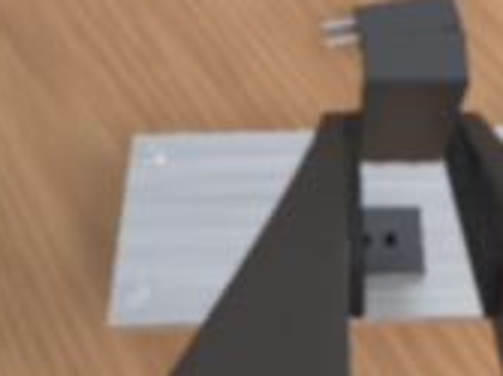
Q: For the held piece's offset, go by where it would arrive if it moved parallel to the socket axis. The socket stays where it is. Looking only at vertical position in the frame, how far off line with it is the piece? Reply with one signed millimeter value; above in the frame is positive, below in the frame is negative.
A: +2.1 mm
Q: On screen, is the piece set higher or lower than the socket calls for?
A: higher
